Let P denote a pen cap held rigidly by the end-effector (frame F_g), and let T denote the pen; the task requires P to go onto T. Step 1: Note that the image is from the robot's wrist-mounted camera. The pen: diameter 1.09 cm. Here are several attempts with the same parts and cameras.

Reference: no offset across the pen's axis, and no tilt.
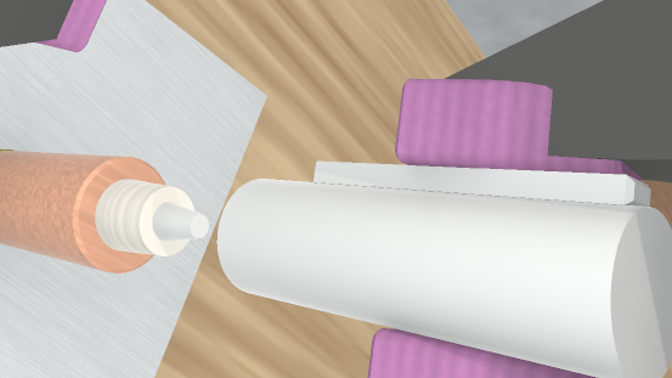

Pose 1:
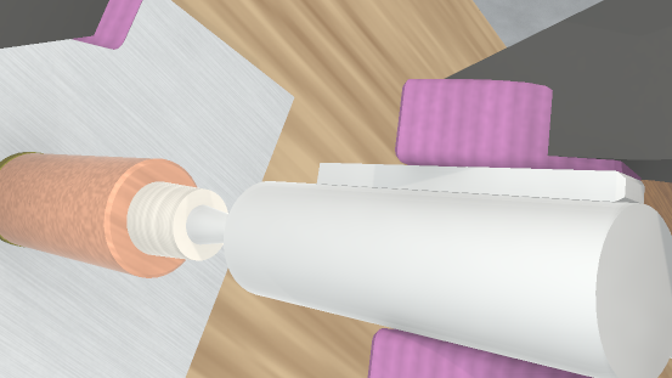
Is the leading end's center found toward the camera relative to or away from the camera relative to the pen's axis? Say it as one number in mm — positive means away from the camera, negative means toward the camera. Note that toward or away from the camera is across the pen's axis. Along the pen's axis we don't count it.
-0.2
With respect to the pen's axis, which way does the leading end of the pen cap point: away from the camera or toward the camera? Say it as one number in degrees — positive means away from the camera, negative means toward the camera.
2
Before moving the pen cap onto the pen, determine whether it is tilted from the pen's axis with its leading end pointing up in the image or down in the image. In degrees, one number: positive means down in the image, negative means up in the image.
0
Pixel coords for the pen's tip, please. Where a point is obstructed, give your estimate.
(235, 229)
